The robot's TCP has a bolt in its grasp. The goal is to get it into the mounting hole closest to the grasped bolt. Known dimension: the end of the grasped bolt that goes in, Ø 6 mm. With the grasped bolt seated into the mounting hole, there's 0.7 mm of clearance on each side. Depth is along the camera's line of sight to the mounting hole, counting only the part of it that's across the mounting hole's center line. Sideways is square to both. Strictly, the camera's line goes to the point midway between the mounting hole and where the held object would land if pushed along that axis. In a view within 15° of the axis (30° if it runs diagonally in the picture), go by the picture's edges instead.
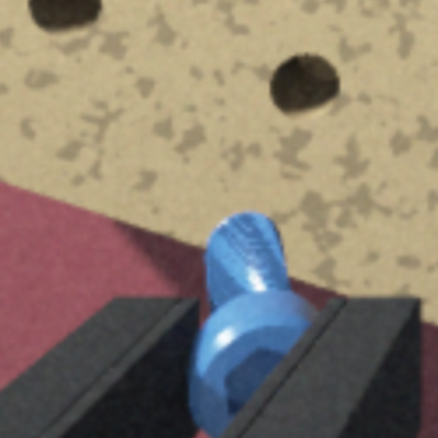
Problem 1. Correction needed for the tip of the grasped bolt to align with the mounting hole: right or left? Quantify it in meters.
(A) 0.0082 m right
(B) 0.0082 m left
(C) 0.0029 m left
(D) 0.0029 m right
C
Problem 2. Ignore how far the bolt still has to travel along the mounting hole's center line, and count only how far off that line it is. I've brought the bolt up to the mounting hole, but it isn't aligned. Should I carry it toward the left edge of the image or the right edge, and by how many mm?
The left edge, 2.9 mm
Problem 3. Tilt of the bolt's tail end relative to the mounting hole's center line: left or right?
right
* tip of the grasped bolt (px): (243, 245)
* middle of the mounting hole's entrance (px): (305, 86)
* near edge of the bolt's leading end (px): (262, 213)
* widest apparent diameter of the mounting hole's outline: 71 px
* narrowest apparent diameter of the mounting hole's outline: 65 px
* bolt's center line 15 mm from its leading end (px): (253, 321)
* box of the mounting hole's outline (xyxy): [269, 53, 339, 120]
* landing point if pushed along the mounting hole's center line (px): (328, 100)
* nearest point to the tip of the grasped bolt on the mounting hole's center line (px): (212, 228)
